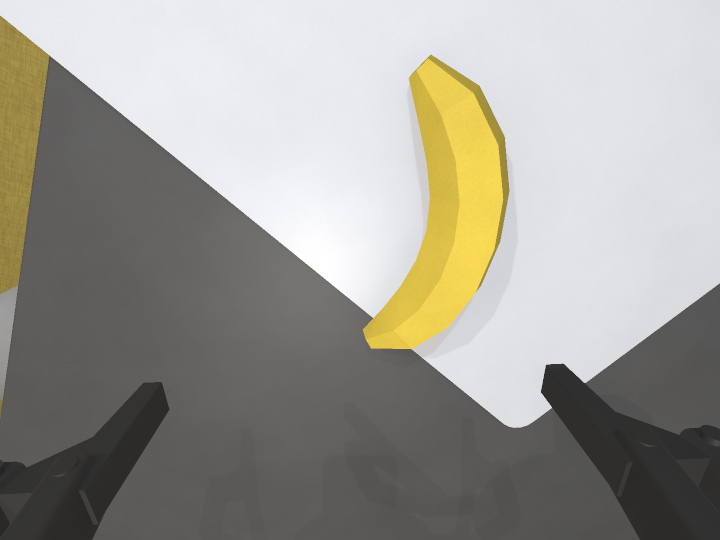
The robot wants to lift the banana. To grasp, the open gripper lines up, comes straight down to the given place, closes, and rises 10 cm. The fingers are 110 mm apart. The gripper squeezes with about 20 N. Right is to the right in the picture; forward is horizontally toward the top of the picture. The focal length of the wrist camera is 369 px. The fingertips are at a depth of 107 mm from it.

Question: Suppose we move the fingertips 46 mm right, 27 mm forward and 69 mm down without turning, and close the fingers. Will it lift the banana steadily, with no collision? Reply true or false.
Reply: true

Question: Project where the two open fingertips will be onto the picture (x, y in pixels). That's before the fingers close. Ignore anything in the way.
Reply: (332, 237) and (579, 227)

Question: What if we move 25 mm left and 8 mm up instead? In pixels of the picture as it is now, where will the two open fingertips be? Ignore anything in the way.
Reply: (55, 419) and (466, 399)
